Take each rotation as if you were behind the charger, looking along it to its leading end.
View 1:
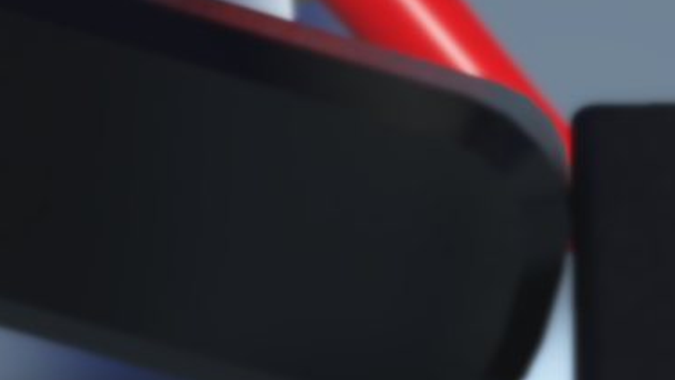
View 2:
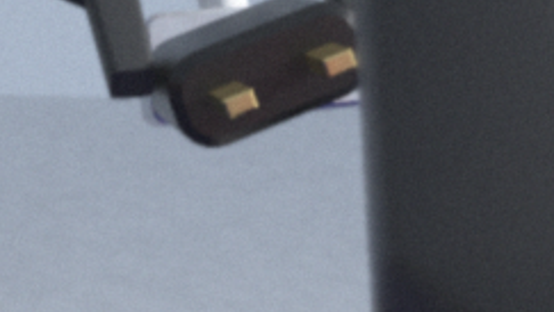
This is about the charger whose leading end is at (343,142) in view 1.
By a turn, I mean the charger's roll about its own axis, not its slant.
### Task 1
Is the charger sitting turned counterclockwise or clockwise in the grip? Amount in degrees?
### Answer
clockwise, 17°
